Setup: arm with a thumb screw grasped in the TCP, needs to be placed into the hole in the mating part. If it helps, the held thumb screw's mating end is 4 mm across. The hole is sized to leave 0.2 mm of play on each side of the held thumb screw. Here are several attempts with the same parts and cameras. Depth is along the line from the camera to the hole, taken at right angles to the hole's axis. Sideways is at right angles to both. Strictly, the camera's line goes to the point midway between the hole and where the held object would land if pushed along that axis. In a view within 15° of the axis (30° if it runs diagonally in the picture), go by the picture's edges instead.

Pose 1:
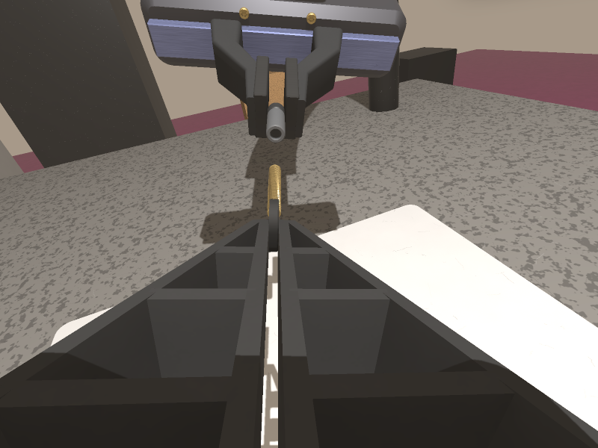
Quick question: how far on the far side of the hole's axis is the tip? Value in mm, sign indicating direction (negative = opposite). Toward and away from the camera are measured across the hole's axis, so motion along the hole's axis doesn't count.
0.0

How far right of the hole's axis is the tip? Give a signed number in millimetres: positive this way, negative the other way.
0.0

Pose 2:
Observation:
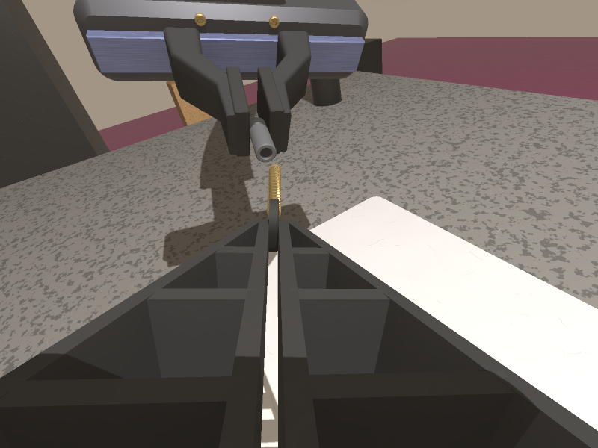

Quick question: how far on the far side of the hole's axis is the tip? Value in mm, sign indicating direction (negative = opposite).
-0.4

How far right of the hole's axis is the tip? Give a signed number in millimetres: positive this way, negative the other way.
1.0

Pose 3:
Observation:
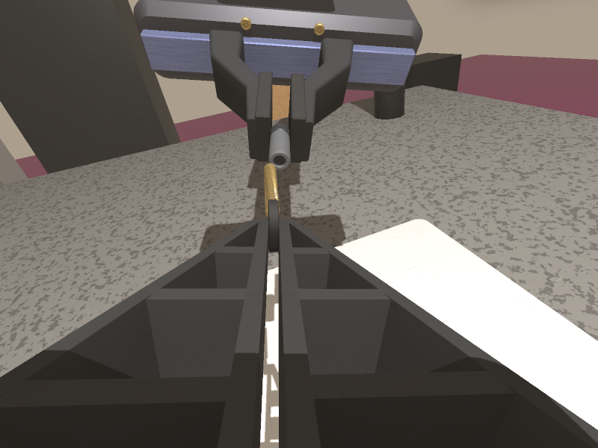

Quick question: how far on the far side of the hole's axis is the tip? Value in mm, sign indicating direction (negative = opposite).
-0.8

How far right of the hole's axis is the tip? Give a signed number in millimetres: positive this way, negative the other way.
-3.1

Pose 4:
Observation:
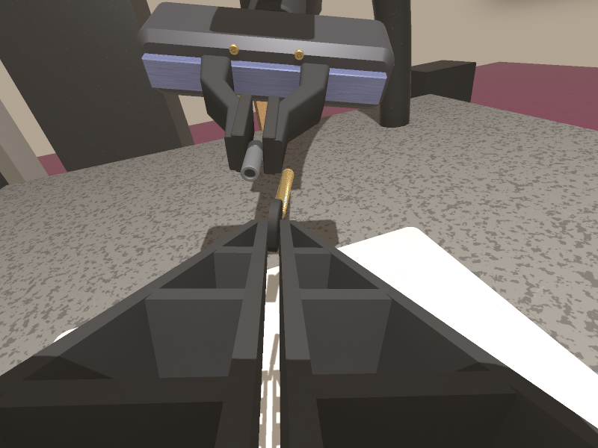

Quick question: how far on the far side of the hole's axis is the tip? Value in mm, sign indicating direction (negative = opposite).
-14.3

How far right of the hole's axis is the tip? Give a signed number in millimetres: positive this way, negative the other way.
13.7

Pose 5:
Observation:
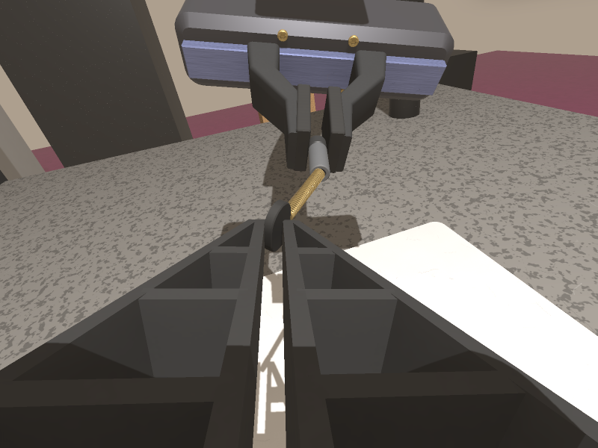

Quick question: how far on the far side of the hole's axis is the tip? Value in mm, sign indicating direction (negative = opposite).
-7.2

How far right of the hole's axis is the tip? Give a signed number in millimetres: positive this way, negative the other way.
-0.1

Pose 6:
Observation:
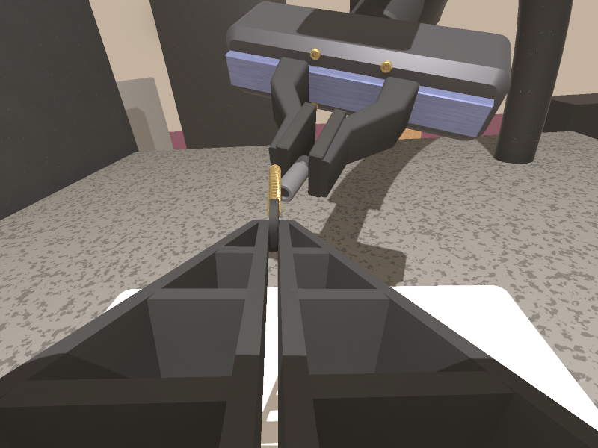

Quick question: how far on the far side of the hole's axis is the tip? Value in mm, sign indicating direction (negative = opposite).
-6.6

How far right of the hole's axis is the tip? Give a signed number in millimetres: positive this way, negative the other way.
-7.3
